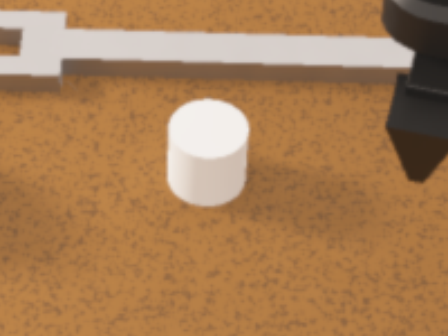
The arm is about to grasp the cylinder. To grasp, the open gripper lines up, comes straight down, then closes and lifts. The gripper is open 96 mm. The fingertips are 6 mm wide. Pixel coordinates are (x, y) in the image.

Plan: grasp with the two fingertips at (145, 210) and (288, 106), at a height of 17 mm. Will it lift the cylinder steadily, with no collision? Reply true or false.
true
